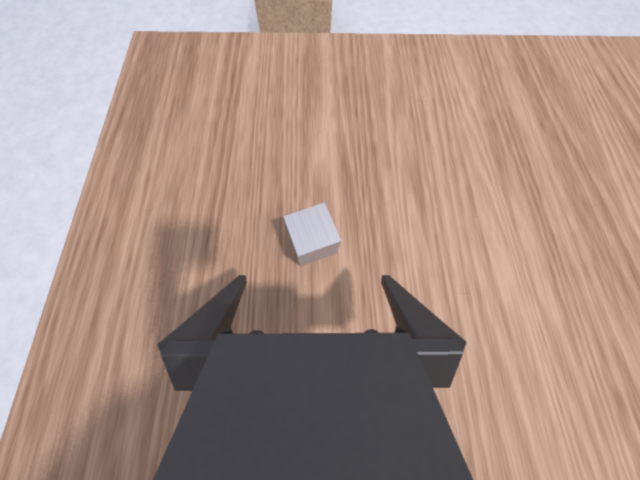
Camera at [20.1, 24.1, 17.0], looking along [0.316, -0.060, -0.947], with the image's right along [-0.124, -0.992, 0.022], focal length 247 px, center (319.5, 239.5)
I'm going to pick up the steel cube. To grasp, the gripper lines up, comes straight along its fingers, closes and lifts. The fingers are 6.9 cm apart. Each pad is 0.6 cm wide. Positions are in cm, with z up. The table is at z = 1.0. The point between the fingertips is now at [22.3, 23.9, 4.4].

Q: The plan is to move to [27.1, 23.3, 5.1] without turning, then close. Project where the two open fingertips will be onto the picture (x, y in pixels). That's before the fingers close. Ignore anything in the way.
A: [251, 187] and [377, 188]

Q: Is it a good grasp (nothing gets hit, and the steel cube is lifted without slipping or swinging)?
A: No

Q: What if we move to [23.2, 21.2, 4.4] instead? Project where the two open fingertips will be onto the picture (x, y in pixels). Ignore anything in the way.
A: [296, 256] and [426, 256]

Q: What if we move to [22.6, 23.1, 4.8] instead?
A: [260, 270] and [397, 269]
